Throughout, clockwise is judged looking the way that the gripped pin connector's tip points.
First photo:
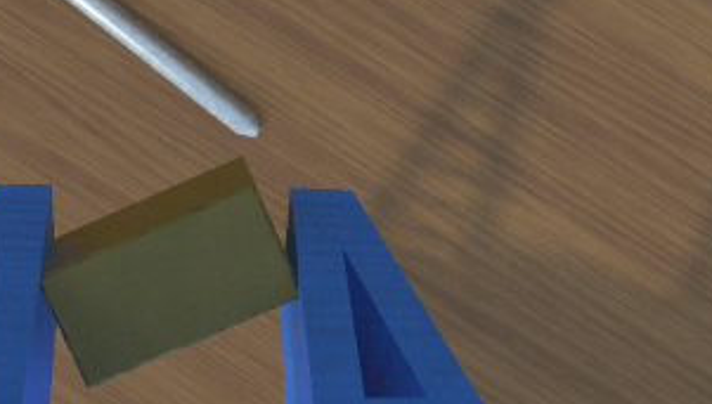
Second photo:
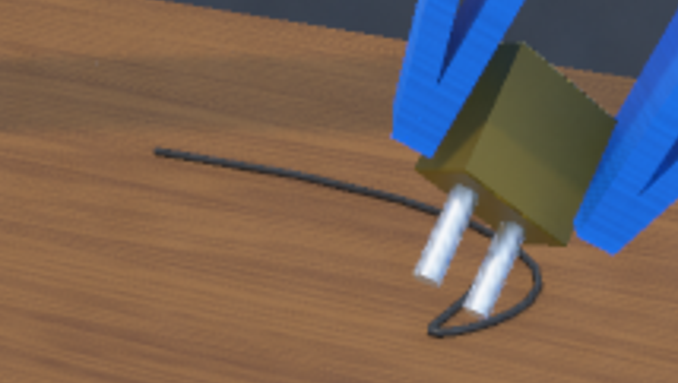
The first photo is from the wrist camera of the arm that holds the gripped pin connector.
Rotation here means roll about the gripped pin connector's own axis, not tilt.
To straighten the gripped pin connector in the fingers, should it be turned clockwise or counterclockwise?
Clockwise
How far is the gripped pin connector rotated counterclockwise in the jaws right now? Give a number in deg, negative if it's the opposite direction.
25
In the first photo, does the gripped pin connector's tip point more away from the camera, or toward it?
Away
